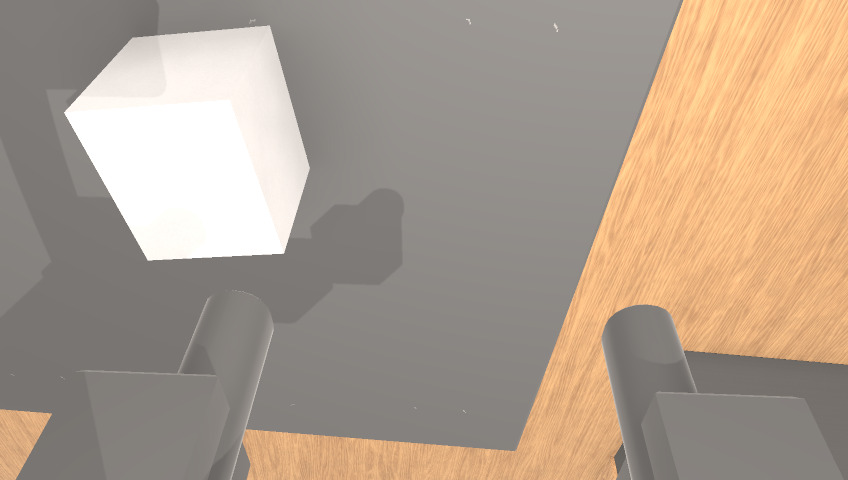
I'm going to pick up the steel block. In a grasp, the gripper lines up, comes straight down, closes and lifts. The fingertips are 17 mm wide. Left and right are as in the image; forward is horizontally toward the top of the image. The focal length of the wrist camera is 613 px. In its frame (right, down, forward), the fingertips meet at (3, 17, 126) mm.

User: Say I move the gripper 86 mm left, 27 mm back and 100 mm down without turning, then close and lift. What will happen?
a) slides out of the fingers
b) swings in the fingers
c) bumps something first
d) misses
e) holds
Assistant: e
